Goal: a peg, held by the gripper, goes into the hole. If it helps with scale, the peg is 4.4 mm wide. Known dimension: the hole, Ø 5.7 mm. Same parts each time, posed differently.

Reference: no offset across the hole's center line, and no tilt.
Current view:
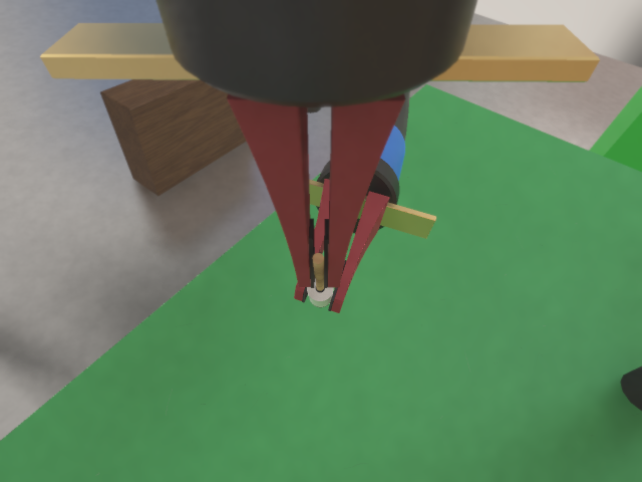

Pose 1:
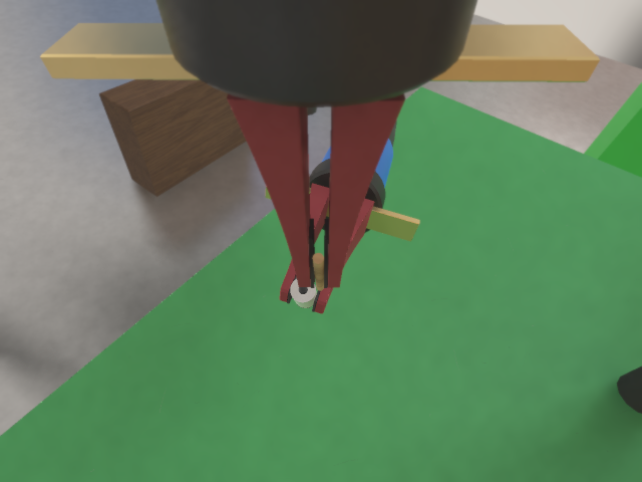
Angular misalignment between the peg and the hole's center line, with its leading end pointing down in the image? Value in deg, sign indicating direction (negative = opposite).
0

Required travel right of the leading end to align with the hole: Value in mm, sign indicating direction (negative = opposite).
-10.5

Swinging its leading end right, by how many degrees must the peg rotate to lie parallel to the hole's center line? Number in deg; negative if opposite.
0
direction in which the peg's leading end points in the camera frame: [0.01, 0.28, 0.96]

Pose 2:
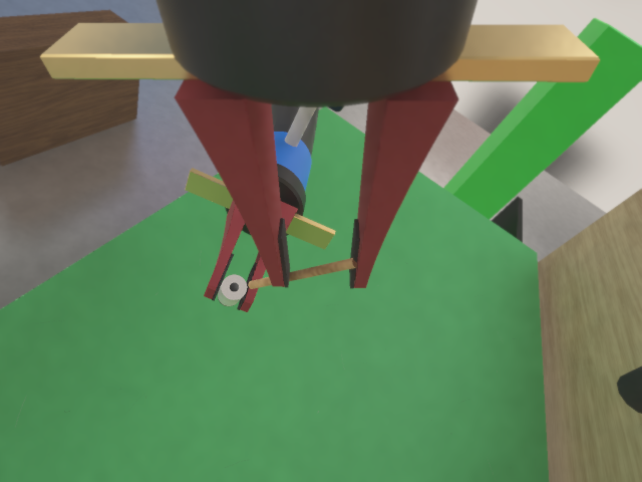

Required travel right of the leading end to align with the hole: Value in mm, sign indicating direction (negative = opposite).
-6.3

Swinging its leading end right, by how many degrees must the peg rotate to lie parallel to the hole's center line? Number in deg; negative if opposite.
31
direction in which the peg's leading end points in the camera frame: [-0.76, 0.21, 0.61]

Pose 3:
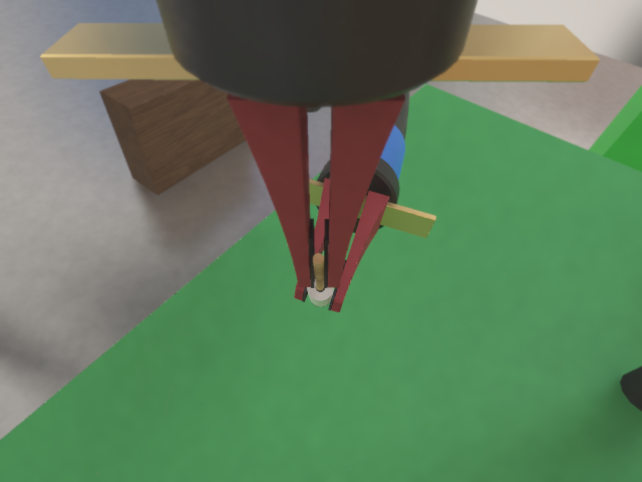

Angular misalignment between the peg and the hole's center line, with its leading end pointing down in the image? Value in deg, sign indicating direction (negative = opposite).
0

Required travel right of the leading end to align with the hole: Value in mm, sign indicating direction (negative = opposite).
0.2

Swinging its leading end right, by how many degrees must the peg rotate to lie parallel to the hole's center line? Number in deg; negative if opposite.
0
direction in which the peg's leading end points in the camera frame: [0.01, 0.28, 0.96]

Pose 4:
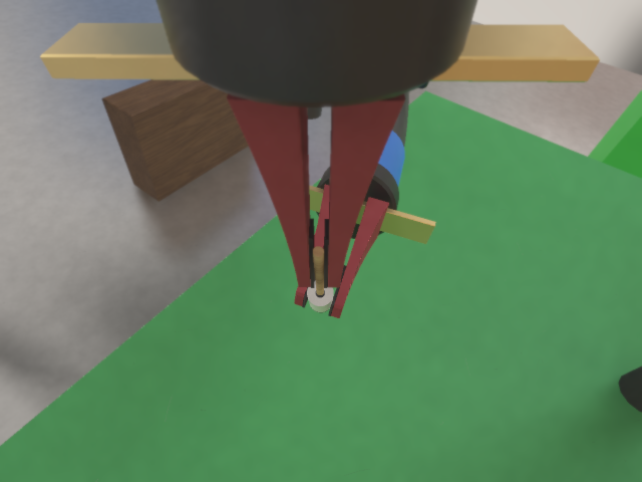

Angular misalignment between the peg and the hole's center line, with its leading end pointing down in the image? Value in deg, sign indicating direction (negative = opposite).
4

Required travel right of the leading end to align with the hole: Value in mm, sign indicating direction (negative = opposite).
0.0

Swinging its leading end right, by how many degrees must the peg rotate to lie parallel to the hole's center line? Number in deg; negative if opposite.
0
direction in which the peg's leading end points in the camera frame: [0.01, 0.36, 0.93]

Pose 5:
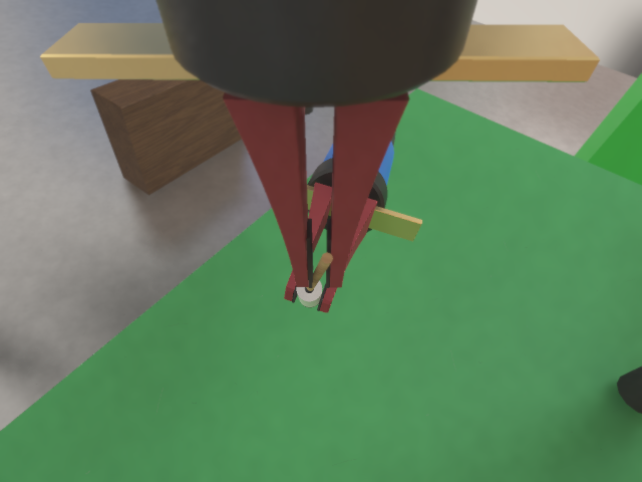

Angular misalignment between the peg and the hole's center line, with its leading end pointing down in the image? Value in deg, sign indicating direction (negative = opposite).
0

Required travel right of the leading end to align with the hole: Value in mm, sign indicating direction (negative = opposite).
-0.8

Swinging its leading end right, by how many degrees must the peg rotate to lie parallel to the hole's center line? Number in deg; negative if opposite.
6
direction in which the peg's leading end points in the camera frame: [-0.12, 0.28, 0.95]

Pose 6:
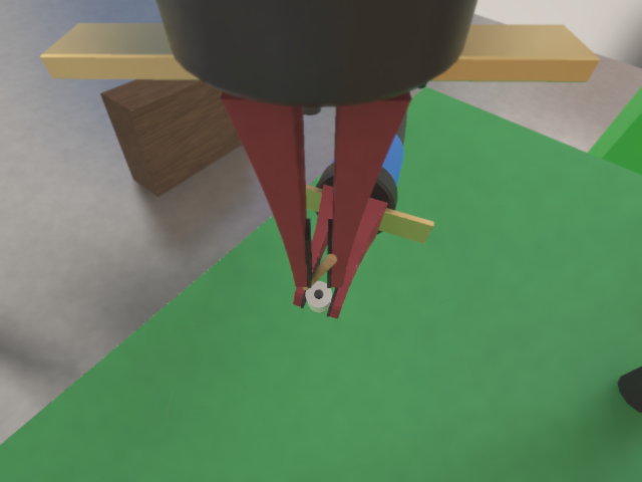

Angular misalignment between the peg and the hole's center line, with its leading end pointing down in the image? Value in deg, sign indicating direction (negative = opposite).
0

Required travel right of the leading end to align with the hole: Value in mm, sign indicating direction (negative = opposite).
7.1

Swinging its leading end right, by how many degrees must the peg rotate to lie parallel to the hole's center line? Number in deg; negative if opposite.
11
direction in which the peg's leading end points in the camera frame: [-0.18, 0.27, 0.95]

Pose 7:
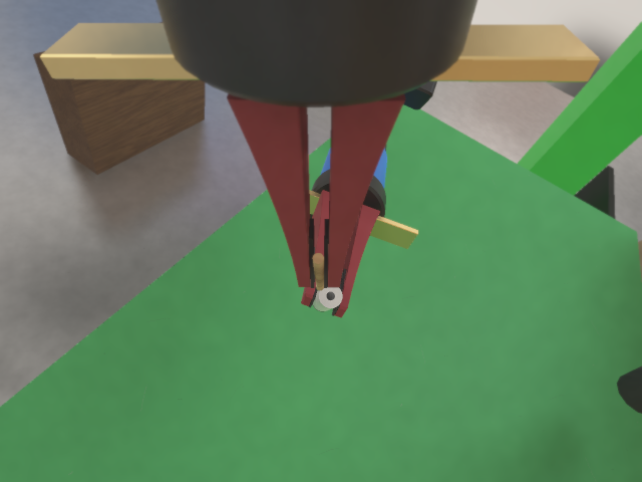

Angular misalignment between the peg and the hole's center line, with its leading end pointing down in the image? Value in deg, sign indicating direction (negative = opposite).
2

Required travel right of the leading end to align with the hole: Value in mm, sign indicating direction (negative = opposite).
11.0

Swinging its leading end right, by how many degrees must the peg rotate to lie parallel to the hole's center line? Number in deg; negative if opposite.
-10
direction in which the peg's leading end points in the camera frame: [0.01, 0.28, 0.96]
